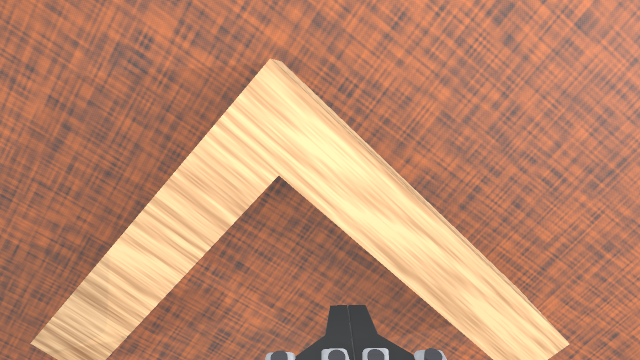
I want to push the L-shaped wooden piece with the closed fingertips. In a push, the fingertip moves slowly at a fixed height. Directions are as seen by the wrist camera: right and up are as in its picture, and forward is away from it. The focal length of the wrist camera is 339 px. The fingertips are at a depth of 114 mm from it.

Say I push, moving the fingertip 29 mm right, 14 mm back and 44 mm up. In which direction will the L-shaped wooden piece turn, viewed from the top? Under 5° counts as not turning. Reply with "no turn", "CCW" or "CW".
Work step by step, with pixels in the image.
The push goes from [347, 322] to [451, 191].
In the image, it goes mostly up.
The center of mass is at [300, 232]. Projected to the push's height, it's at [299, 244].
The push's line passes right of the center of mass.
Pushing up, right of the center of mass, turns it counterclockwise.
Answer: CCW

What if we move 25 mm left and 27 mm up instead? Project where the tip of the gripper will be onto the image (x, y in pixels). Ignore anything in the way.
[274, 240]
